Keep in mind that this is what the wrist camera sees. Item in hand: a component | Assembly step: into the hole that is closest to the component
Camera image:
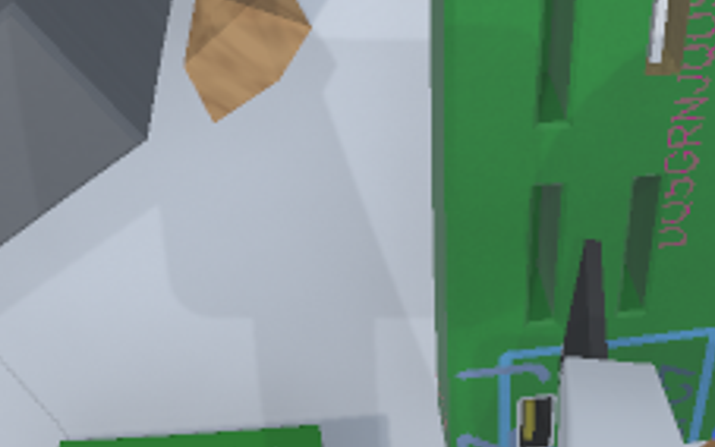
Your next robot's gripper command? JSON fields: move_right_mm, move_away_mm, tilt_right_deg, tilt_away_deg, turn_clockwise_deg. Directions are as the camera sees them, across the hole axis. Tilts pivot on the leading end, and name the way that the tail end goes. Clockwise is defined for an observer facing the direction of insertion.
{"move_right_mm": -2.6, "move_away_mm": -2.9, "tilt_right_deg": 11, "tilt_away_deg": 3, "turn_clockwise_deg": -6}

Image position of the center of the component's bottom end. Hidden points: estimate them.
[578, 304]

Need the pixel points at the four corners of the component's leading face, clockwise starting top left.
[585, 237], [600, 239], [572, 363], [558, 362]

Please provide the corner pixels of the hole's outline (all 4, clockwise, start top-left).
[535, 188], [563, 186], [553, 322], [528, 325]

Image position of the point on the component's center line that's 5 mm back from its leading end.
[579, 329]

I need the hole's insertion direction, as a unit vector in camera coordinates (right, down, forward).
[-0.25, -0.57, 0.78]

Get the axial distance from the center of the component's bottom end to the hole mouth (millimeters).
7.6 mm

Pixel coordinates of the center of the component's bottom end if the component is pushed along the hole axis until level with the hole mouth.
[566, 268]
